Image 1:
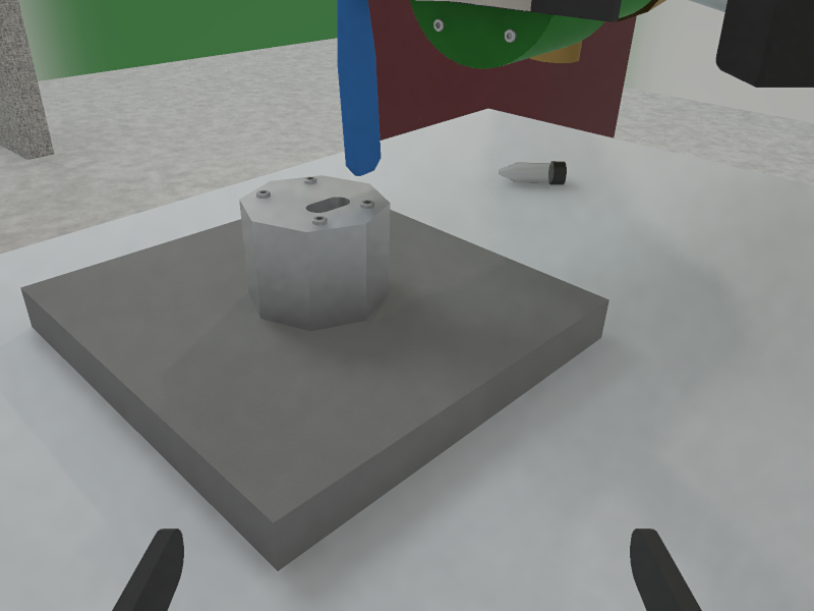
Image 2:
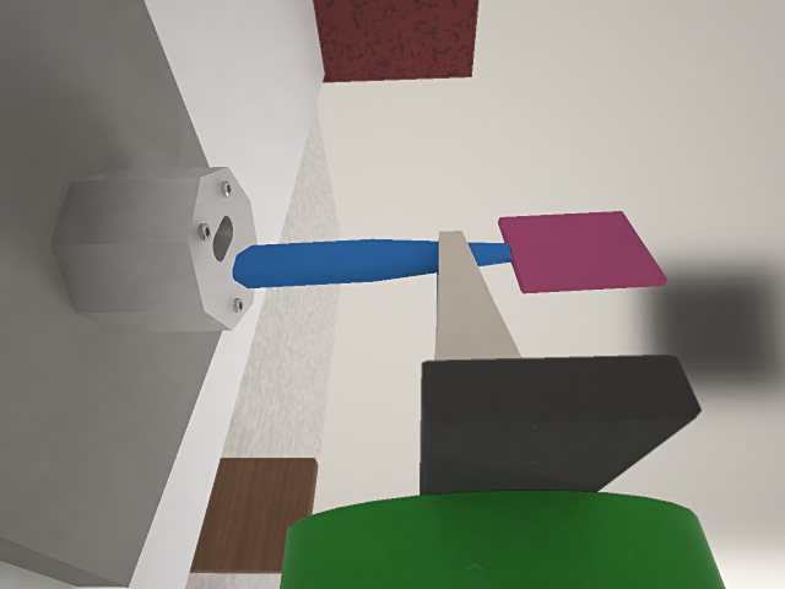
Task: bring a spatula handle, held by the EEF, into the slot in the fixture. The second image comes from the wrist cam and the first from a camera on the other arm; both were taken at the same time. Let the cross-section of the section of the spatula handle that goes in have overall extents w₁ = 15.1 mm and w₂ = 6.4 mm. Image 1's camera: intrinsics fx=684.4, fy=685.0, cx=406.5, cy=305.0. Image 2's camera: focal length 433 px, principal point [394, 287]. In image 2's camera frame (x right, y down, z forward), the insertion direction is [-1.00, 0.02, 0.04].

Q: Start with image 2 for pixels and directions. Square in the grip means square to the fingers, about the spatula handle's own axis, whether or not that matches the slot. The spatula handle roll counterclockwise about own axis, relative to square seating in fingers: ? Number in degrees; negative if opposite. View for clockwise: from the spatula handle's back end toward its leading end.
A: -4

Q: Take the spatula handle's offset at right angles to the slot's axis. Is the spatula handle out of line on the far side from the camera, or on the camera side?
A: On the camera side, 13.0 mm.

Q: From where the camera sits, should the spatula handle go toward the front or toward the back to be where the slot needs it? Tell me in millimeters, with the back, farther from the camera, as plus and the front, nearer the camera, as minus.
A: +13.0 mm

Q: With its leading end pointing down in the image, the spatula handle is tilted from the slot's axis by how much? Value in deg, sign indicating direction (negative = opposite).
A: +2

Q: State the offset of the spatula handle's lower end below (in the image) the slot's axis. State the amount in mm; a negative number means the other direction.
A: +8.8

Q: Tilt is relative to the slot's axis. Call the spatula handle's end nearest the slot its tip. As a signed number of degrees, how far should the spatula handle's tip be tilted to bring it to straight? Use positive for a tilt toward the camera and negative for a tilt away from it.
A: -4°

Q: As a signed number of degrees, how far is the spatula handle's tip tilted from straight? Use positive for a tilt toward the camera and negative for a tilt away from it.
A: +4°

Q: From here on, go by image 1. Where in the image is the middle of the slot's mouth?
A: [328, 204]

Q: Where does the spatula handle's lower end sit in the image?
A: [364, 172]

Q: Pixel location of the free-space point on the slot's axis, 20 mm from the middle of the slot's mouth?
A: [326, 149]

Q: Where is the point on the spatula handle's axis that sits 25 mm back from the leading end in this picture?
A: [359, 102]

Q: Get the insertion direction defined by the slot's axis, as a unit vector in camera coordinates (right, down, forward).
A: [-0.03, 0.86, 0.51]

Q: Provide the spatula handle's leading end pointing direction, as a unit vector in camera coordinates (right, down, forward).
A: [0.03, 0.84, 0.54]

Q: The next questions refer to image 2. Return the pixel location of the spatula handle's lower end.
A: [236, 267]

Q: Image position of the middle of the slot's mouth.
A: [223, 238]

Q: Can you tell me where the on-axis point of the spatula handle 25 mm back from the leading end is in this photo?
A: [323, 262]

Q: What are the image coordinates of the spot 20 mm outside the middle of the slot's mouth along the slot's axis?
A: [285, 236]

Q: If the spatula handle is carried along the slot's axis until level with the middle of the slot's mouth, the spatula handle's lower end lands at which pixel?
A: [205, 267]

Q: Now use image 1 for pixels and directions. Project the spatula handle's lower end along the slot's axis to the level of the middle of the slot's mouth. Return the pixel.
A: [364, 195]

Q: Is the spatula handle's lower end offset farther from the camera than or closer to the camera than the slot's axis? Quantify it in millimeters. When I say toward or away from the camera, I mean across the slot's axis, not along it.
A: 8.8 mm farther

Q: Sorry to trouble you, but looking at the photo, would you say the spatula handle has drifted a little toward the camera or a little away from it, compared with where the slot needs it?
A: away
